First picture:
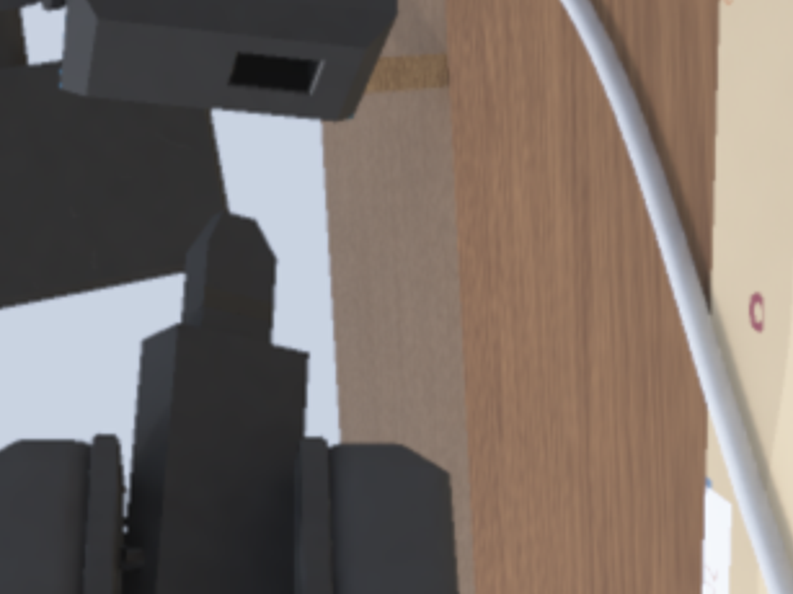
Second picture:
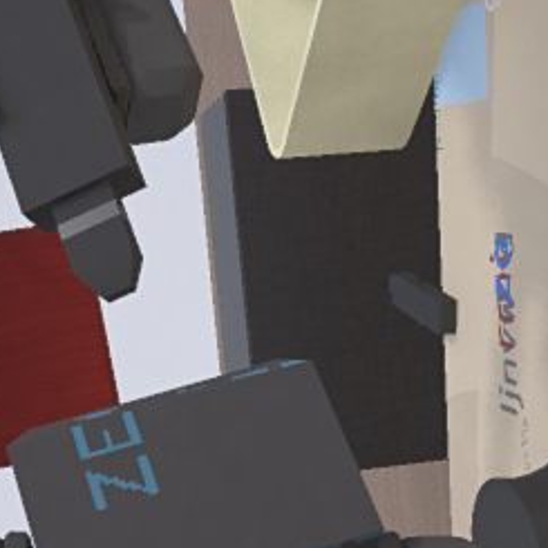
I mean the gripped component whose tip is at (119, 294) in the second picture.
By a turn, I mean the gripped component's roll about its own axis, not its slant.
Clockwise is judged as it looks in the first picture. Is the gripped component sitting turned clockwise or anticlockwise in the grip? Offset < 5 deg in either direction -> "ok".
Clockwise
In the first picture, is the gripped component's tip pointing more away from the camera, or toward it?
Away
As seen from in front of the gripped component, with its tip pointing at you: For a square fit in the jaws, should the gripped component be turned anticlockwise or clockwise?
Clockwise
